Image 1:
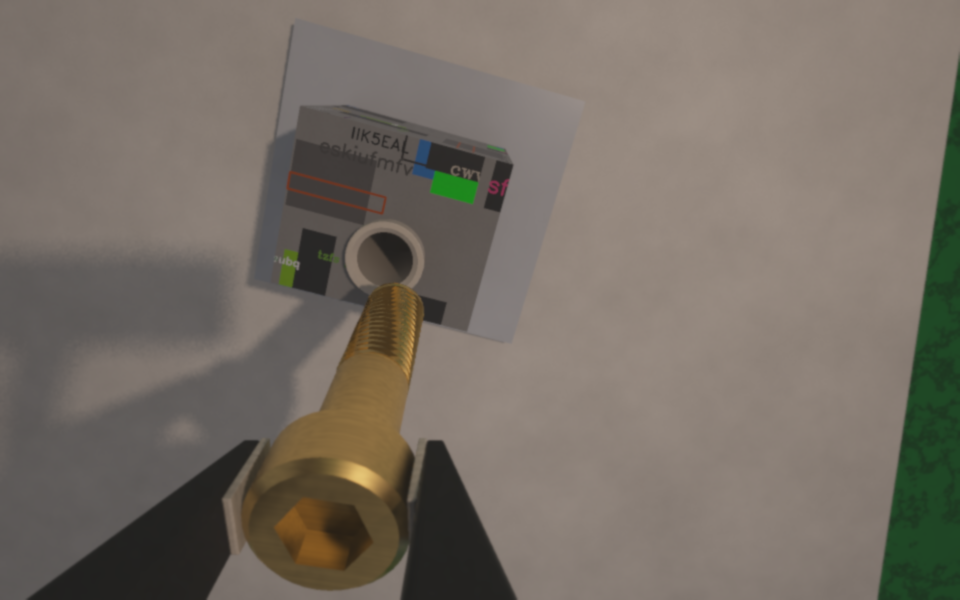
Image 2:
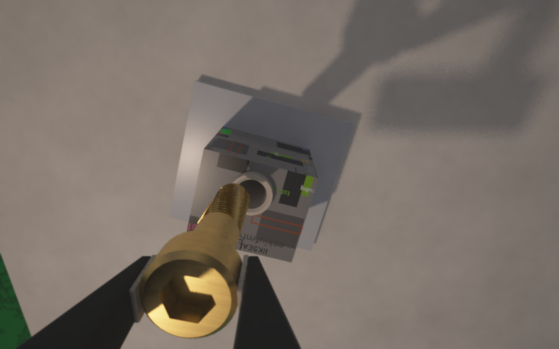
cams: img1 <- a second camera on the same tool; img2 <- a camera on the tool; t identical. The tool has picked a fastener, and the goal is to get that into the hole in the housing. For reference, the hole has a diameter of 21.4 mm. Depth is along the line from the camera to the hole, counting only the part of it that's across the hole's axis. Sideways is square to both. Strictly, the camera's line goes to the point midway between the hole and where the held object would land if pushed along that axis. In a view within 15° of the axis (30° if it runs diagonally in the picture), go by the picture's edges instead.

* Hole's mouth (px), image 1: (384, 260)
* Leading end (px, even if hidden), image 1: (395, 309)
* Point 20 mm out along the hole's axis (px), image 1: (375, 274)
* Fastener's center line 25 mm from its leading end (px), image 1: (385, 341)
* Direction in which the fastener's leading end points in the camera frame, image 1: [-0.01, -0.39, 0.92]
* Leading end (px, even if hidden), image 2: (233, 198)
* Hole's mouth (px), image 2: (250, 195)
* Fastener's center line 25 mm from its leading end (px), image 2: (226, 212)
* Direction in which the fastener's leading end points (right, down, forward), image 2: [0.01, -0.25, 0.97]
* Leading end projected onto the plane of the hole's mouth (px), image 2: (238, 182)
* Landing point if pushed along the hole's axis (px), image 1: (405, 284)
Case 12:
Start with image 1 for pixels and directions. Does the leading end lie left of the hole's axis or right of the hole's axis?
Right
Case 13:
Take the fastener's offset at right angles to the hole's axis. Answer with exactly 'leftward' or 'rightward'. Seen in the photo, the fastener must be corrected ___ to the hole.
leftward
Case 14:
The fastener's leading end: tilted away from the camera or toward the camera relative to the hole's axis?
Toward
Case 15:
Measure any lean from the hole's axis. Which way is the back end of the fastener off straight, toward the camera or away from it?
Away from the camera, by 4°.
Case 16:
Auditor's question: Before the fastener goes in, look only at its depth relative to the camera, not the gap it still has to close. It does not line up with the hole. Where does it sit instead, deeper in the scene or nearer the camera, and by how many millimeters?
Deeper in the scene, 4.6 mm
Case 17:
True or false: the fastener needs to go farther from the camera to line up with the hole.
False
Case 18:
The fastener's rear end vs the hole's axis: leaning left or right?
Right
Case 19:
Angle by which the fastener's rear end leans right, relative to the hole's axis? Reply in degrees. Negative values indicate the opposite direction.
2
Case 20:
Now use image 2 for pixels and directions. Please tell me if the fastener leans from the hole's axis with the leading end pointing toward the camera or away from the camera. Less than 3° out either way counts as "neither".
Away
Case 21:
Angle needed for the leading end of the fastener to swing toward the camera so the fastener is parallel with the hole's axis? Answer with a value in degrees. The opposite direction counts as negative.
4
